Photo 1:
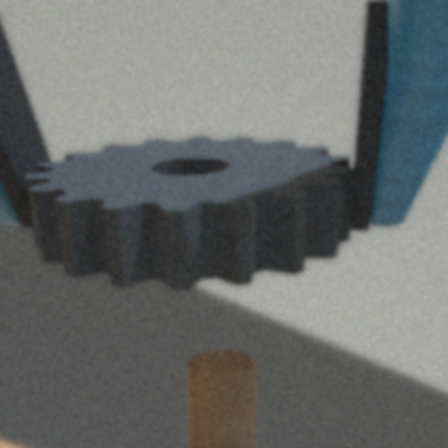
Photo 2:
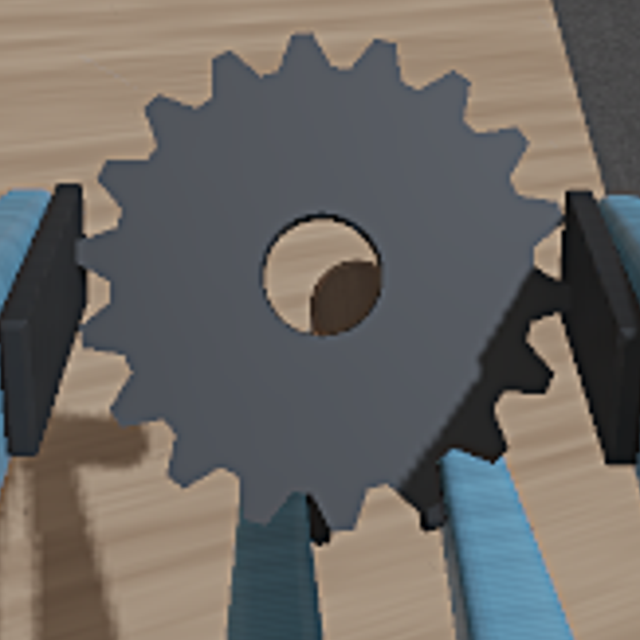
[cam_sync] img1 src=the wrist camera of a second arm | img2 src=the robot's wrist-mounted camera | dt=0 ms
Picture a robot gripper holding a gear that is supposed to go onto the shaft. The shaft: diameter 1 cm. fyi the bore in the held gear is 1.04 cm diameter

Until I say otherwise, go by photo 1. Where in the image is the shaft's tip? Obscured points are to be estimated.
[221, 358]
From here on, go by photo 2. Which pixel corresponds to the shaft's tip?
[358, 306]
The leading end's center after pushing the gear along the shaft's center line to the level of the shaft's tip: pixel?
[322, 307]
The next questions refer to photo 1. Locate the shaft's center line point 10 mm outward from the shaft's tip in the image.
[221, 289]
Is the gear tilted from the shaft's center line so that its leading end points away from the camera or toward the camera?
Away
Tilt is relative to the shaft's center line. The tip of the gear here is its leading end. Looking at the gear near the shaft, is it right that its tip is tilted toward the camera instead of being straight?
No
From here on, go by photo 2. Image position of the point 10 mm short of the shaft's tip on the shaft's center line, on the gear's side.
[360, 289]
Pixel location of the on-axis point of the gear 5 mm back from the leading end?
[322, 275]
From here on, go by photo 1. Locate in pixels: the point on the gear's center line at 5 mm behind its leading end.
[191, 197]
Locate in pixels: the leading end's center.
[193, 234]
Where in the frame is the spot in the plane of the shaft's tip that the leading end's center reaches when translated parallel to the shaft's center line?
[195, 357]
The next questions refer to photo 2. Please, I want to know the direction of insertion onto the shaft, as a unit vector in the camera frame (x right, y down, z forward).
[0.02, 0.32, 0.95]
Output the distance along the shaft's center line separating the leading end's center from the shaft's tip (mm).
17.5 mm
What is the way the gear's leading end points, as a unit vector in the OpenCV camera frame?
[0.02, 0.17, 0.98]
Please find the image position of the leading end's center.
[322, 277]
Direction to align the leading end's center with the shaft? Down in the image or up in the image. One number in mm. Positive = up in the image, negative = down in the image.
0.1
